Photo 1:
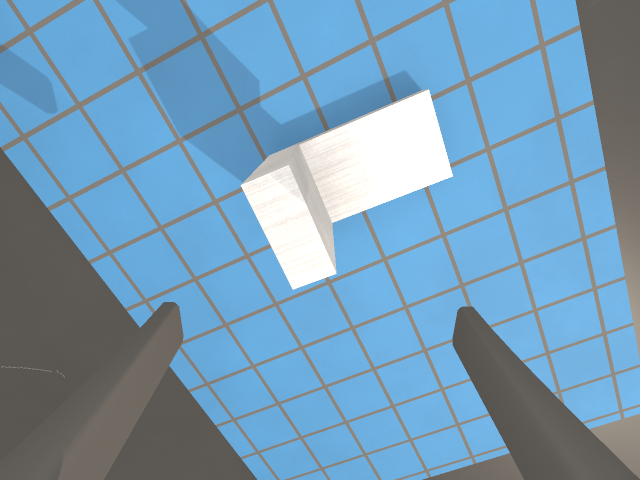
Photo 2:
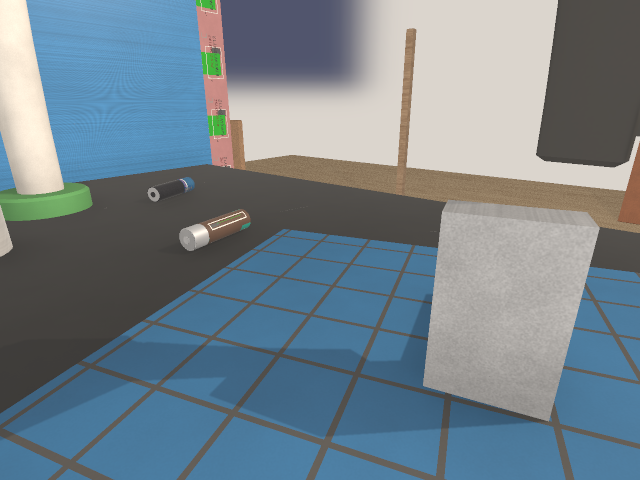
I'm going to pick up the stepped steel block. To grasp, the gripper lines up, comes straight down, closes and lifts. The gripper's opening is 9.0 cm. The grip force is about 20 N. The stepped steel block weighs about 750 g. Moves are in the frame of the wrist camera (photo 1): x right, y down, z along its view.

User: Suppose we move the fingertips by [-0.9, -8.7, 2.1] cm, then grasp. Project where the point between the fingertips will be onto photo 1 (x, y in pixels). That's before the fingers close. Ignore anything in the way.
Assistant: [294, 87]

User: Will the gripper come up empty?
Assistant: Yes

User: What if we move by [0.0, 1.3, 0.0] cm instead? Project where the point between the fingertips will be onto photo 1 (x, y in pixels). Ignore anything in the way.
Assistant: [318, 364]

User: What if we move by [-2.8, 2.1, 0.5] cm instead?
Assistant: [238, 381]
